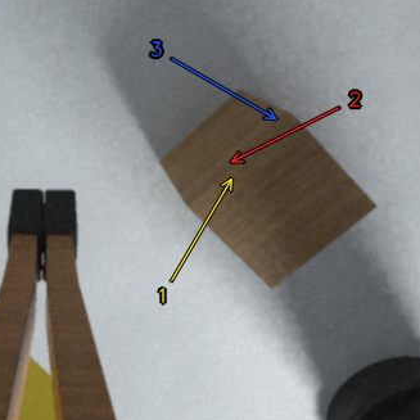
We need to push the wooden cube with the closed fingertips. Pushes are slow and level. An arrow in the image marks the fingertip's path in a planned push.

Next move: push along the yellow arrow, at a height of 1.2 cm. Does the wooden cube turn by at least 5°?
No
